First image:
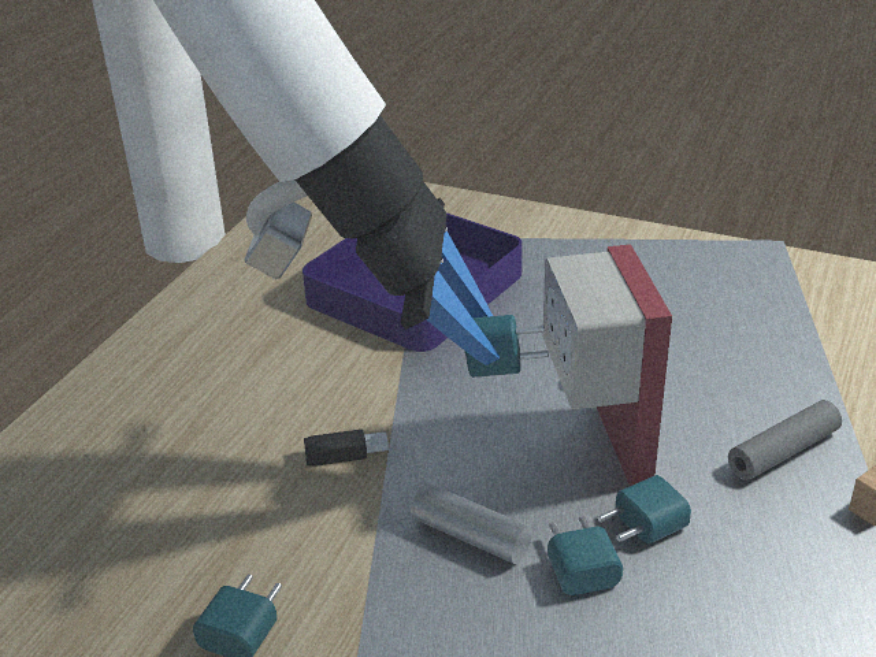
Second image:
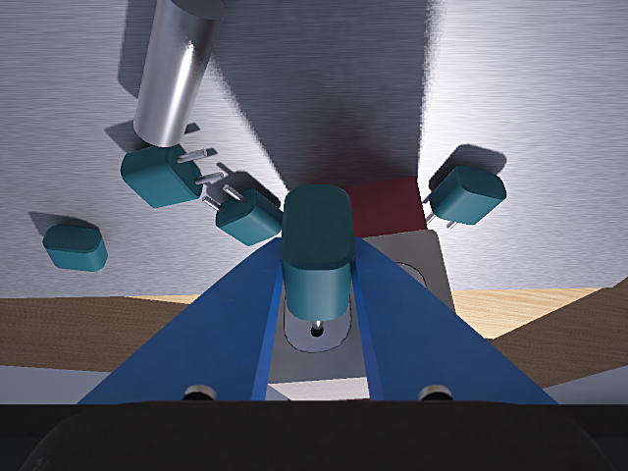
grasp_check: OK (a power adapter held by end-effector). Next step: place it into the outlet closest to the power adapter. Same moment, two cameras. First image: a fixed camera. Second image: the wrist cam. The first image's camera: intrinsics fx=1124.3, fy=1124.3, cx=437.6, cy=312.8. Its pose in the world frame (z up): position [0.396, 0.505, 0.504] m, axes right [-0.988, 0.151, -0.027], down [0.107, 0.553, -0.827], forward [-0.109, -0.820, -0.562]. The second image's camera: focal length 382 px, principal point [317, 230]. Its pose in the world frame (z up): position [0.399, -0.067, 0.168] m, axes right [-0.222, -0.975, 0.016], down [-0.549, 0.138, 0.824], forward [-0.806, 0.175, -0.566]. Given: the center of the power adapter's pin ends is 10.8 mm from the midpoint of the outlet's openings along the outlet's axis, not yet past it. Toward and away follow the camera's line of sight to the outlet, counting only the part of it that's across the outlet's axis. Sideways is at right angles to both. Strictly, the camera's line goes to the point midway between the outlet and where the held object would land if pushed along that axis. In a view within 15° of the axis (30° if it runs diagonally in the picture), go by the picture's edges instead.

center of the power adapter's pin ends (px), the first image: [546, 341]
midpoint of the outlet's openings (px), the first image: [564, 344]
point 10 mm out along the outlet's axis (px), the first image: [548, 346]
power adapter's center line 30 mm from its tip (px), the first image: [497, 345]
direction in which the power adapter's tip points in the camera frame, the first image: [0.98, -0.09, -0.15]
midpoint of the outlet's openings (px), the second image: [316, 309]
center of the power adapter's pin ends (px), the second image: [317, 303]
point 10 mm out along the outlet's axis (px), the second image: [311, 300]
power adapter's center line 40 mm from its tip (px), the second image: [317, 239]
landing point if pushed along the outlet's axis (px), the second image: [323, 313]
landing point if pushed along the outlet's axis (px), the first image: [563, 339]
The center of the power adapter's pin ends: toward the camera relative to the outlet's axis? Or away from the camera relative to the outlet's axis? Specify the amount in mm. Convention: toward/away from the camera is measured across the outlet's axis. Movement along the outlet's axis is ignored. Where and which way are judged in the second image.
toward, 3 mm
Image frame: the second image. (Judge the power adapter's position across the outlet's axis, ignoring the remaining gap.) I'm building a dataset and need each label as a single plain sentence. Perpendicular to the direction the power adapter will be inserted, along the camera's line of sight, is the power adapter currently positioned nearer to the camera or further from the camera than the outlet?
It is positioned nearer to the camera.
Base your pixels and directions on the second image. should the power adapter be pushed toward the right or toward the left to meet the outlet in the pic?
toward the left
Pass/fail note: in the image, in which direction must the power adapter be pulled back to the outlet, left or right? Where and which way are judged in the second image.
Left
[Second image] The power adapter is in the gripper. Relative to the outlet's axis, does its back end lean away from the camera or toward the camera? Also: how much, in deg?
away, 1°
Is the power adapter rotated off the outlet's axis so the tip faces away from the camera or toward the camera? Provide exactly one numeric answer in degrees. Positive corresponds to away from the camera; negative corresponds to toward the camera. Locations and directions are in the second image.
-1
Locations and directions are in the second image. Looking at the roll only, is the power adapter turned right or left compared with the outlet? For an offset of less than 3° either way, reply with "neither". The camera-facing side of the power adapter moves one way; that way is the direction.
neither
